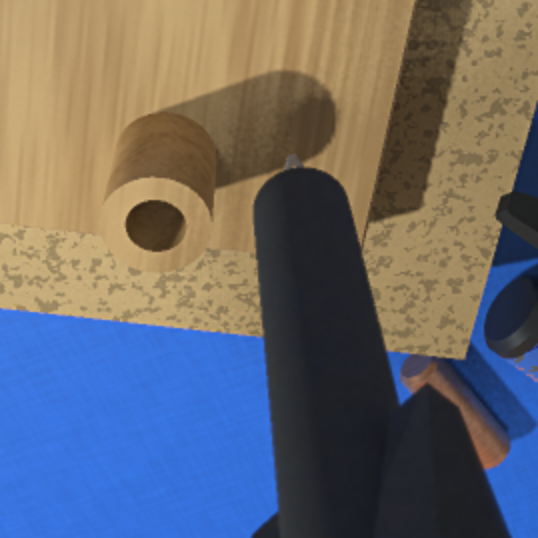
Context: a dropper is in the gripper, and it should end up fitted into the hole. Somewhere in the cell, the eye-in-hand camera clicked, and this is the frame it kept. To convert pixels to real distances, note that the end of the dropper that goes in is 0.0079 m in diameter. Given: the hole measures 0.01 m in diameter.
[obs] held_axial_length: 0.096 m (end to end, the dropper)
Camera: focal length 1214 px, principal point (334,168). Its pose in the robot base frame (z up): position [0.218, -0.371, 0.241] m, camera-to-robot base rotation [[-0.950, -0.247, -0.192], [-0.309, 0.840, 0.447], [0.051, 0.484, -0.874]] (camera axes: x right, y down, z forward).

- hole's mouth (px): (155,226)
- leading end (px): (292,158)
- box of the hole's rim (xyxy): [125, 199, 186, 251]
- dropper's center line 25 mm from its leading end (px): (304,231)
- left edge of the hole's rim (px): (125,224)
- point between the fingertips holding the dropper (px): (352,466)
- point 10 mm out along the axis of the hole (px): (151,259)
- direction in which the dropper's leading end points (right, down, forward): [-0.10, -0.41, 0.90]
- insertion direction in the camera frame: [-0.05, -0.48, 0.87]
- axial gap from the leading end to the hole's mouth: 2 mm
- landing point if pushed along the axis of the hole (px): (292,152)
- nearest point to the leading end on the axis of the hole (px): (155,232)
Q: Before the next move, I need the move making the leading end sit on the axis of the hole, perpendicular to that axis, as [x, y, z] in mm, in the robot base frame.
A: [17.4, 19.3, 0.0]
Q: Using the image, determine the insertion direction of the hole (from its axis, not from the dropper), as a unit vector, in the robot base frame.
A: [0.00, 0.00, -1.00]
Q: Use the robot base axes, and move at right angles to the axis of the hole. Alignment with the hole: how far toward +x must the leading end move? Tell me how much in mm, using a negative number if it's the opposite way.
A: 17
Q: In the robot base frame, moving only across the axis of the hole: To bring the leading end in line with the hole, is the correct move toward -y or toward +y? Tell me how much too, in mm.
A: 19 mm +y
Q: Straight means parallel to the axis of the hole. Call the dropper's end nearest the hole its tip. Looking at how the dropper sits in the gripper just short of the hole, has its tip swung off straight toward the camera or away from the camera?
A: Its tip has swung 5° away from the camera.
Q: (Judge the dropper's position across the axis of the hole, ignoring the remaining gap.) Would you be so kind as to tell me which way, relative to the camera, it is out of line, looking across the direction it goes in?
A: Toward the camera
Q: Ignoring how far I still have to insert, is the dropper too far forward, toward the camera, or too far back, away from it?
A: It's too far forward.
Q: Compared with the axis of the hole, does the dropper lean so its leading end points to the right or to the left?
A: left
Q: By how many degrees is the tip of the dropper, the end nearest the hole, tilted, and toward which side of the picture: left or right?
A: 2° to the left
